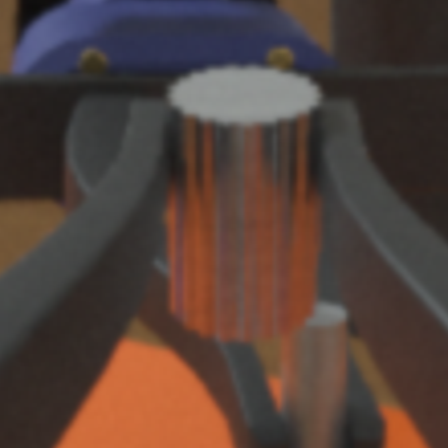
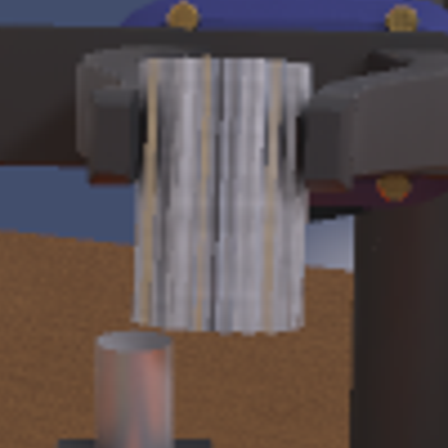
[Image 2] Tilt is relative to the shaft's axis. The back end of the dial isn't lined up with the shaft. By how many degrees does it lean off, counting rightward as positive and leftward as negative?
+2°
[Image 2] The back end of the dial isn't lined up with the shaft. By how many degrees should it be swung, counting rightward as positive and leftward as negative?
-2°
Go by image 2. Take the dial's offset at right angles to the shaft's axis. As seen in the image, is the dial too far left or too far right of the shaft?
Too far right
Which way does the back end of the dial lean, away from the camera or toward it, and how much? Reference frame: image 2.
Away from the camera, 11 degrees.
